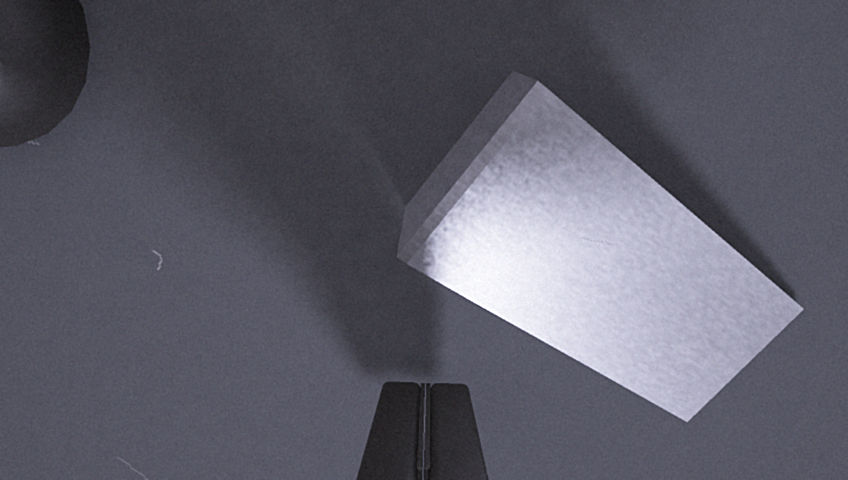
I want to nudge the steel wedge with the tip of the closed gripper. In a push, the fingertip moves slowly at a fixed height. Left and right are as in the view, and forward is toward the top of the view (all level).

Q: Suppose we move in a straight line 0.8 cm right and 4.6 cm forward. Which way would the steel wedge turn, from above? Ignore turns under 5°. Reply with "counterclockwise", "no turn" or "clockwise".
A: clockwise

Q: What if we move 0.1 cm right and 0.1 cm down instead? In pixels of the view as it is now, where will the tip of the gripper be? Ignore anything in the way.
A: [427, 425]
